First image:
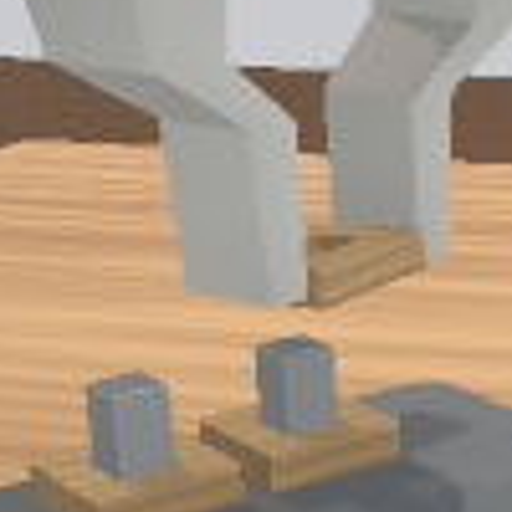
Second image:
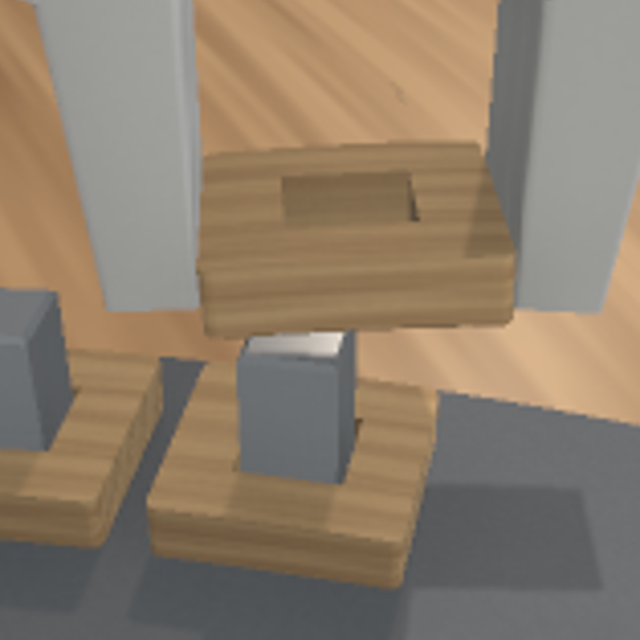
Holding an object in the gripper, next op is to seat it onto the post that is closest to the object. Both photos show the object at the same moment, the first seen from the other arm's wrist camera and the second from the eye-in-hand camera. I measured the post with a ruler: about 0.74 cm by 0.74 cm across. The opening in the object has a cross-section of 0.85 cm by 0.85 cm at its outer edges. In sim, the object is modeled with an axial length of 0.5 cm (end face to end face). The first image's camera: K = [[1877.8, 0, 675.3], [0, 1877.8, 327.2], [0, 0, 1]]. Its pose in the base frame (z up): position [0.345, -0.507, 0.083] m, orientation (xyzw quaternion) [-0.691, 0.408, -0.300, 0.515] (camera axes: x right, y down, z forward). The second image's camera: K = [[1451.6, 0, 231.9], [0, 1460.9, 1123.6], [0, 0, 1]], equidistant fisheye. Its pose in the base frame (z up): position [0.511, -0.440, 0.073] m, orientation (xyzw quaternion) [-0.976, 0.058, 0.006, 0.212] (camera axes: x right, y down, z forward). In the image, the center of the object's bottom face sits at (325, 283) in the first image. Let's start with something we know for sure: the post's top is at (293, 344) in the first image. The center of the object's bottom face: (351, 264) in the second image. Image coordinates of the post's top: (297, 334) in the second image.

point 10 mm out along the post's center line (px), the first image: (288, 269)
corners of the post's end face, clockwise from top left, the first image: (259, 343), (302, 334), (328, 344), (284, 354)
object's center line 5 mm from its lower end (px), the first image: (318, 245)
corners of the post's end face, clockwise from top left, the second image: (264, 306), (349, 316), (333, 364), (244, 354)
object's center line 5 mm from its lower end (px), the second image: (348, 199)
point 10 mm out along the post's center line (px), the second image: (297, 218)
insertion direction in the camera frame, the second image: [0.04, 0.41, 0.91]
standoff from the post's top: 7.8 mm
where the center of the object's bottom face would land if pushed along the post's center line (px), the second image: (349, 355)
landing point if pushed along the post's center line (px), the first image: (328, 341)
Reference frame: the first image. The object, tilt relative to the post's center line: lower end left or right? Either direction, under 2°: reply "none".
right
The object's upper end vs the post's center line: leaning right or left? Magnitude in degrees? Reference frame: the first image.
left, 6°
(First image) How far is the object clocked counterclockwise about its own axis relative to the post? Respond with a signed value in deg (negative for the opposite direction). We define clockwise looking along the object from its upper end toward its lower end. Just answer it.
13
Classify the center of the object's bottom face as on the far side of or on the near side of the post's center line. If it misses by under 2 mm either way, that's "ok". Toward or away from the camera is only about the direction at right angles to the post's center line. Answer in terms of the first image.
ok
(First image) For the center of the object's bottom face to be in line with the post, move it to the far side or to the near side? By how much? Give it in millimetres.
near side, 0.4 mm
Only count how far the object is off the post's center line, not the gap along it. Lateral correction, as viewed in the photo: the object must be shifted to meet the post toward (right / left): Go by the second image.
Left
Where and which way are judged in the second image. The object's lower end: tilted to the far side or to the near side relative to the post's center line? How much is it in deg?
near side, 5°
